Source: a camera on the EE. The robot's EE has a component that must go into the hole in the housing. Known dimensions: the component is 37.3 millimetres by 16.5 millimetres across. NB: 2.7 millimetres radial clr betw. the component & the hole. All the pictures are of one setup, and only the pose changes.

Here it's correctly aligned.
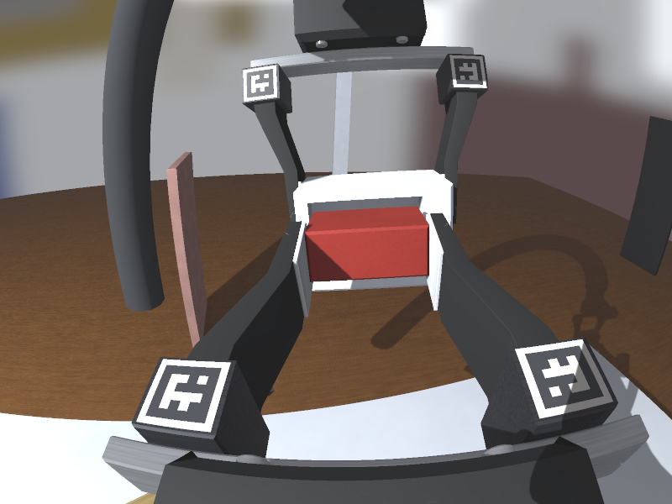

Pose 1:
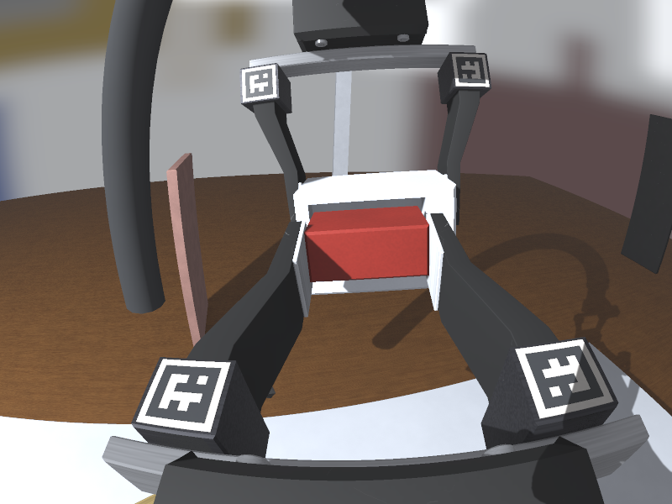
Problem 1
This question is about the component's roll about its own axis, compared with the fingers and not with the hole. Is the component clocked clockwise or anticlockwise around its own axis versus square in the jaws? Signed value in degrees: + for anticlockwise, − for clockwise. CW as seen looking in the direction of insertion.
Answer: 0
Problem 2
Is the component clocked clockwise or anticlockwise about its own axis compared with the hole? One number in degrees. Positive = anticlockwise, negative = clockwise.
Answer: 0
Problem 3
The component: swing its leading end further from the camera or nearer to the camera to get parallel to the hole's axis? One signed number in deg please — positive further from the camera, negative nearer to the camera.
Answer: 0

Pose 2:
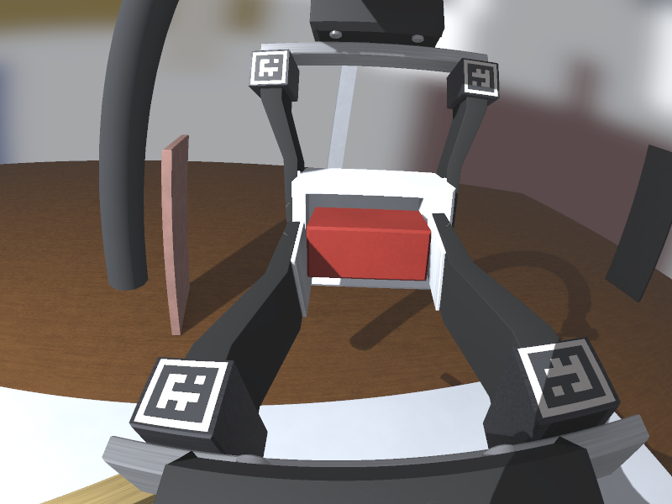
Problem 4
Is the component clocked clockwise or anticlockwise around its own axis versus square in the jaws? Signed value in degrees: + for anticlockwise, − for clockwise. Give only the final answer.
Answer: -6
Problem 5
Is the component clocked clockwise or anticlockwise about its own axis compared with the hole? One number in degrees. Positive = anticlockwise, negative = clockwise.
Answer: 0
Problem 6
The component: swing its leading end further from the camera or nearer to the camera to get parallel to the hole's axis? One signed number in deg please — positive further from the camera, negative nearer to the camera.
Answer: 0

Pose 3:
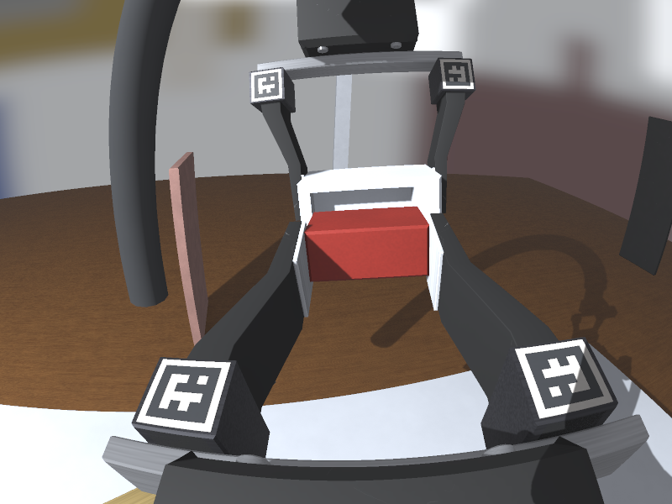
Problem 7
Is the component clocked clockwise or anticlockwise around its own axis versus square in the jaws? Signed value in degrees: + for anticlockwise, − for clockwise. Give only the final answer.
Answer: 0
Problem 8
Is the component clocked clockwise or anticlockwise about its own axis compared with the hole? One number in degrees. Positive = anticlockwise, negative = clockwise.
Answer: 0
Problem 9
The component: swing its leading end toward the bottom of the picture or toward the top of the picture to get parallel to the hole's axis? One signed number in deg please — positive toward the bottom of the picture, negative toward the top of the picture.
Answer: 0

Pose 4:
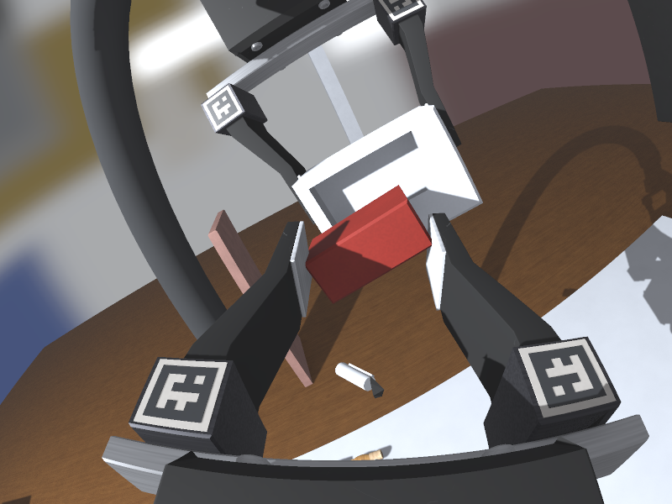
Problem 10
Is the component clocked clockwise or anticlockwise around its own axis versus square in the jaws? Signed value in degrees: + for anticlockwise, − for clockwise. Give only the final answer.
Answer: 30
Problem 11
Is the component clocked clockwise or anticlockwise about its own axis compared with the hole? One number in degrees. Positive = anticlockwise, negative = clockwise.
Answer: 3
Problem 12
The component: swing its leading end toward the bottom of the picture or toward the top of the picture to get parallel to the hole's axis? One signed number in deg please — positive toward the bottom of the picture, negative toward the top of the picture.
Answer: -1

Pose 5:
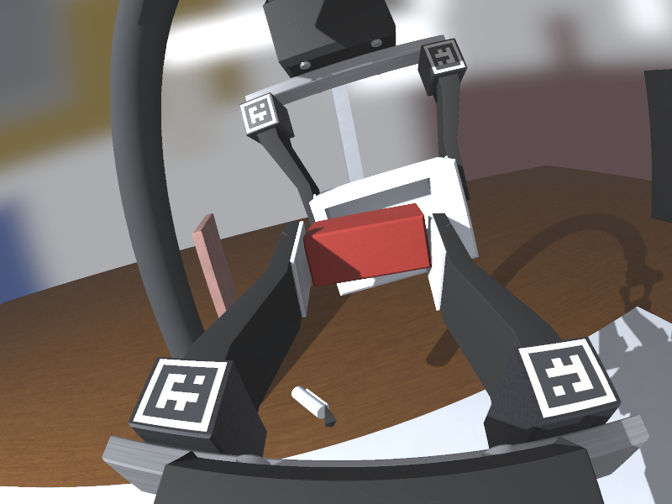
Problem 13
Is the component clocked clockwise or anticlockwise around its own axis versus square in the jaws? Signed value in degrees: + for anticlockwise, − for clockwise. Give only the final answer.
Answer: 8
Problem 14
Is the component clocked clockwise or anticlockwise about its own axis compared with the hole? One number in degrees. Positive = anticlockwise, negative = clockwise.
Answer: -6
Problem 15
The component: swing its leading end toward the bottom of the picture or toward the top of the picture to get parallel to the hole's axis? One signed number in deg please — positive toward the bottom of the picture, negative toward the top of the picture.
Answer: 0

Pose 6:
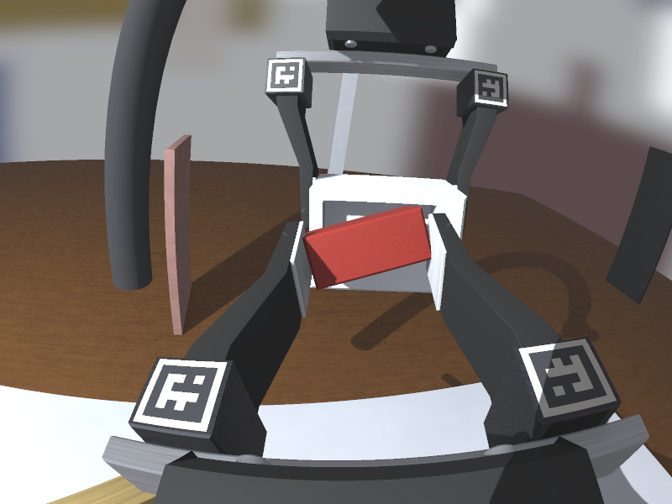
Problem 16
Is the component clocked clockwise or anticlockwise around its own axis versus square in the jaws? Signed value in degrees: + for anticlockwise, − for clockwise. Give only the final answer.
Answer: 11
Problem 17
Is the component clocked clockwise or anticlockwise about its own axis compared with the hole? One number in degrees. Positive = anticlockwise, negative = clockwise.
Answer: 16
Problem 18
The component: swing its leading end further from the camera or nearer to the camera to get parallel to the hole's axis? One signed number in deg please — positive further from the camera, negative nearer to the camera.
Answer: -12
